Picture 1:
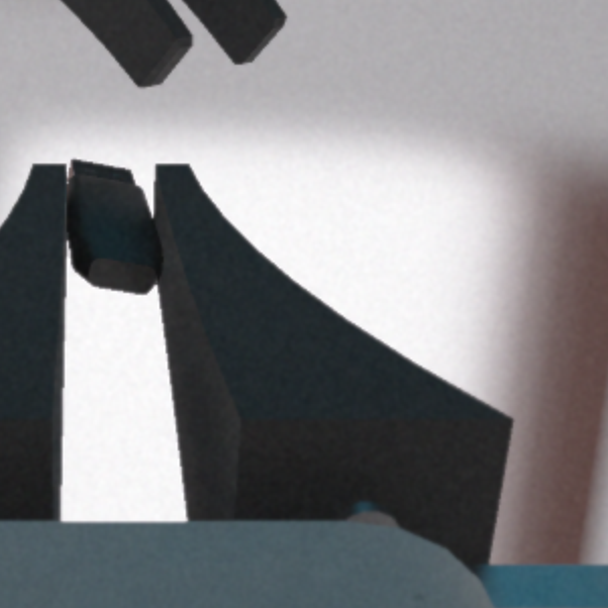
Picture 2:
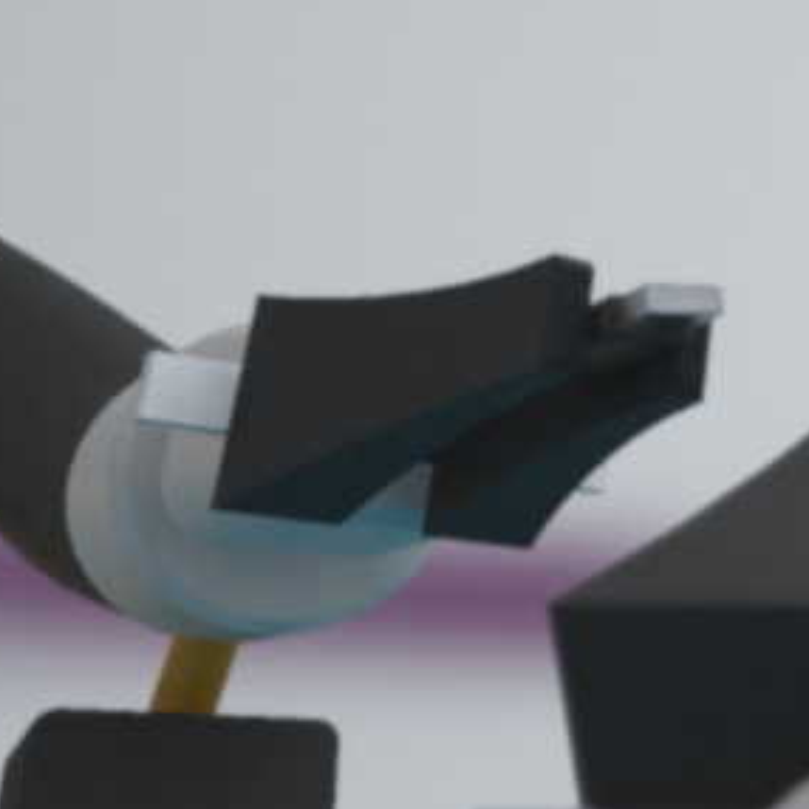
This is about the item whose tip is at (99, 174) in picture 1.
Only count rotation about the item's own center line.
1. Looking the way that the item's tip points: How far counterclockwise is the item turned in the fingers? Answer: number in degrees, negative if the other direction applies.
-12
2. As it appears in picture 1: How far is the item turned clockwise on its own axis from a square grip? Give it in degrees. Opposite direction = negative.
12
